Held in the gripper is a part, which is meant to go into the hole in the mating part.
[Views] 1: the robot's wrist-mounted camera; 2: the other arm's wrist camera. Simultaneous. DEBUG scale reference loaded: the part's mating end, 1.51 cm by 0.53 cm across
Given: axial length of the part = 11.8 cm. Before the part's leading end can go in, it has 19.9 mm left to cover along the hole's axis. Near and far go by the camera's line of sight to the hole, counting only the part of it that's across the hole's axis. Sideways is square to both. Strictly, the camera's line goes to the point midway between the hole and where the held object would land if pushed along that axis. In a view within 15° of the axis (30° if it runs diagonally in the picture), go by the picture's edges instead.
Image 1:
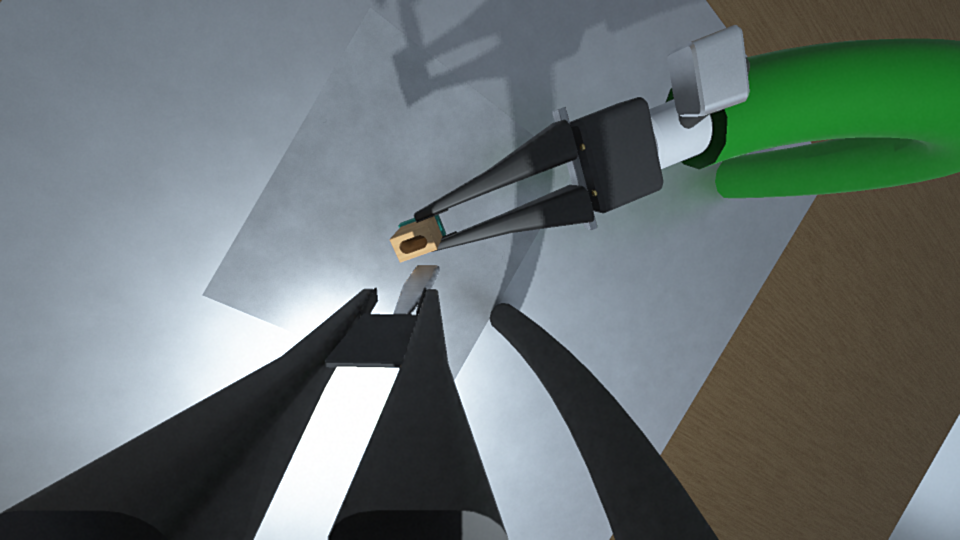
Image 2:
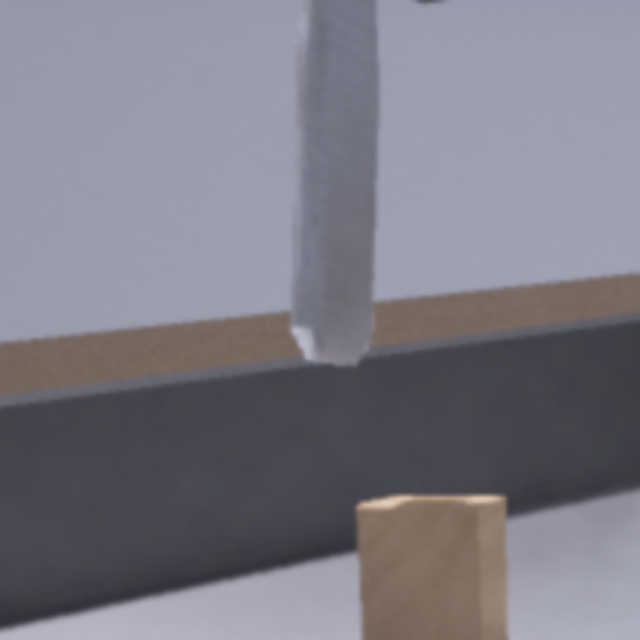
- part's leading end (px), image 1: (428, 267)
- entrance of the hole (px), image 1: (413, 244)
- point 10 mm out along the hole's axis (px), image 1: (410, 248)
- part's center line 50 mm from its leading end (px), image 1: (413, 294)
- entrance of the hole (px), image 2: (436, 500)
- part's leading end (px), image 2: (331, 362)
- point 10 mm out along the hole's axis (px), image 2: (434, 433)
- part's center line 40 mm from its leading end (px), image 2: (339, 66)
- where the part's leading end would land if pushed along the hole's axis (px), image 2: (337, 502)
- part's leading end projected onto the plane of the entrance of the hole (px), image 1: (432, 257)

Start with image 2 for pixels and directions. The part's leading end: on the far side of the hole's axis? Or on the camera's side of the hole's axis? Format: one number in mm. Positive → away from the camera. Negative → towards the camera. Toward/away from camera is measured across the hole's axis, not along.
-5.2

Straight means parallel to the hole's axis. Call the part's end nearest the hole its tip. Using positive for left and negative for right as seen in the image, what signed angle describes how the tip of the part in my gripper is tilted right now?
4°

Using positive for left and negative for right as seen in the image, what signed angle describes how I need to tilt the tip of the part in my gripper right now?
-4°

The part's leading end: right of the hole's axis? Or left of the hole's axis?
left

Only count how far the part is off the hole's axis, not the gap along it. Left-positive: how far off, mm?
14.3 mm

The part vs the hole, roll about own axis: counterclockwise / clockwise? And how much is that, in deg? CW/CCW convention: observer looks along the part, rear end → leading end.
clockwise, 20°

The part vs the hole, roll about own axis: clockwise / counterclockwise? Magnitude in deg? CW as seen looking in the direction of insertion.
clockwise, 20°
